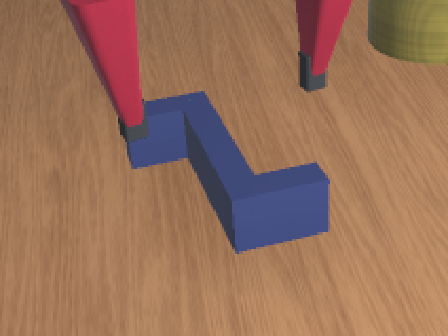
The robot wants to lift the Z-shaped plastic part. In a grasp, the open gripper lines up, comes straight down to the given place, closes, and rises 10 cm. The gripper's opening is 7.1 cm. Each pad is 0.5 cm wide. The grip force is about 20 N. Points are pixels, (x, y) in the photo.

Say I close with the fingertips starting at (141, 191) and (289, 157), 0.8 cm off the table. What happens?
It's held firmly, and lifts cleanly.
